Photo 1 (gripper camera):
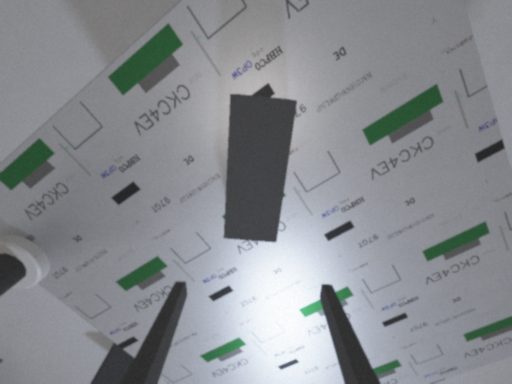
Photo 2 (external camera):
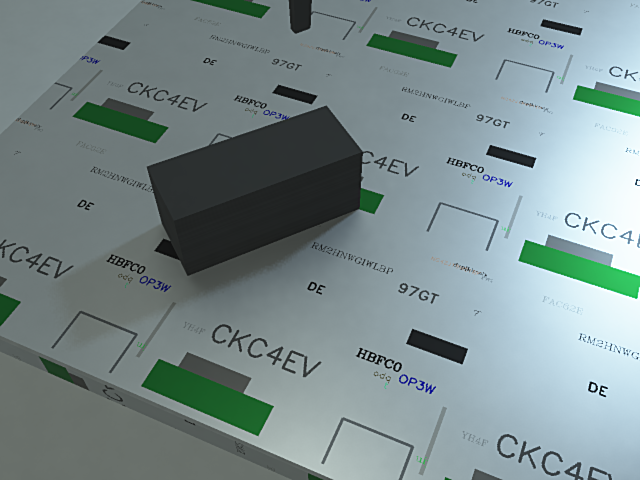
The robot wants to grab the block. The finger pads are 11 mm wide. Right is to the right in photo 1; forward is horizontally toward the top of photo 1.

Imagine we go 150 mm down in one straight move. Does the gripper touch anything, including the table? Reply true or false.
false
